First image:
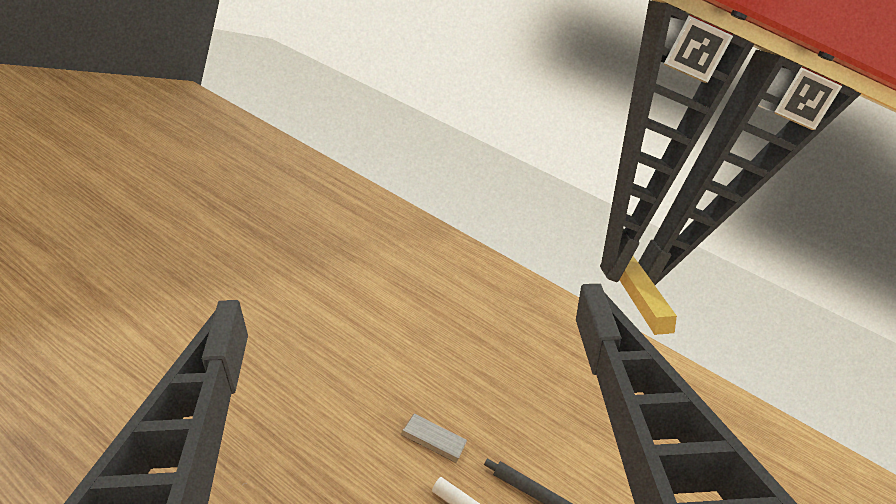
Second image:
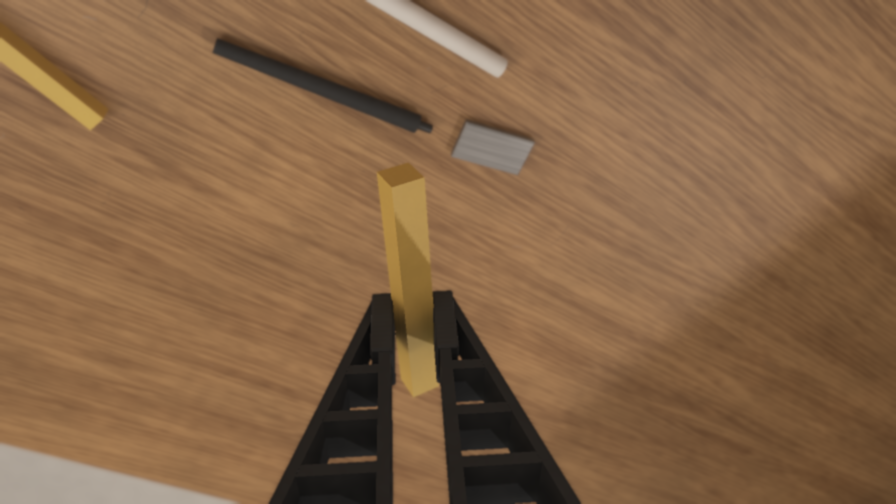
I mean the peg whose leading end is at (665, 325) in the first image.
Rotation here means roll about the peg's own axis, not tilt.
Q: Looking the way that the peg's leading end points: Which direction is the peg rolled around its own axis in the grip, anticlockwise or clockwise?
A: Clockwise

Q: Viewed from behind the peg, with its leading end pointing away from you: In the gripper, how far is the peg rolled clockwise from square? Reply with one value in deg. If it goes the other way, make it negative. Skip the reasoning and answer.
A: +24.8

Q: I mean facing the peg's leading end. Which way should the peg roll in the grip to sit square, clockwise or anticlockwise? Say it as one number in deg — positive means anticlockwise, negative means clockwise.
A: -24.8
